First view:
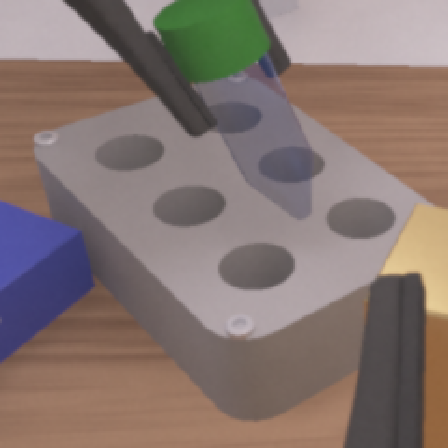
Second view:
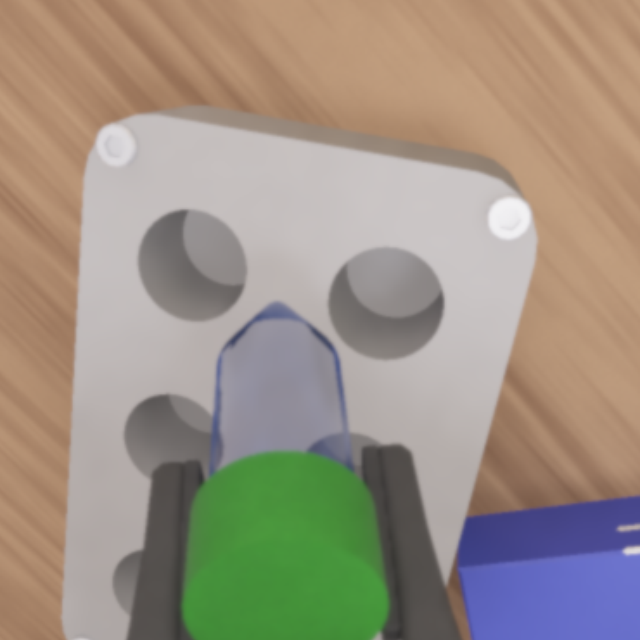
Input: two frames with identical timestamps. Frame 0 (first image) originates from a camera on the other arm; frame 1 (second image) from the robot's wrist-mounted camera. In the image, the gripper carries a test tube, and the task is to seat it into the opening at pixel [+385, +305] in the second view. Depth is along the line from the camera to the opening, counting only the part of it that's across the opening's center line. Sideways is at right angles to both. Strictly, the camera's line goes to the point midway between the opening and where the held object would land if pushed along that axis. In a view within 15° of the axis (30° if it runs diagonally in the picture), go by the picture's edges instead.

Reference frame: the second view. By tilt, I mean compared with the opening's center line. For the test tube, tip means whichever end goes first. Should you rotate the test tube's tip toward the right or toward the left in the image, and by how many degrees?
Toward the right, 17°
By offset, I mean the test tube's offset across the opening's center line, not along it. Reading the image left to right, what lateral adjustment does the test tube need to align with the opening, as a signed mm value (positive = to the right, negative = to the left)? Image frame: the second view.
+15 mm
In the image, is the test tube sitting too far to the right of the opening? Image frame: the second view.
No
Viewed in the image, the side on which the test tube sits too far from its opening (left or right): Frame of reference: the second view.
Left
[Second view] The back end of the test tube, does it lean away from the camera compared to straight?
Yes
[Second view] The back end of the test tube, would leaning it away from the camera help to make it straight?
No
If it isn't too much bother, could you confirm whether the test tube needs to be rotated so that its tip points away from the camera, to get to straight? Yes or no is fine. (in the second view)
Yes
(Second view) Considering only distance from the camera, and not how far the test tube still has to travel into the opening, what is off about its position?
It is too far from the camera
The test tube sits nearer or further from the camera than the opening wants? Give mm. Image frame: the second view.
Further, 7 mm.
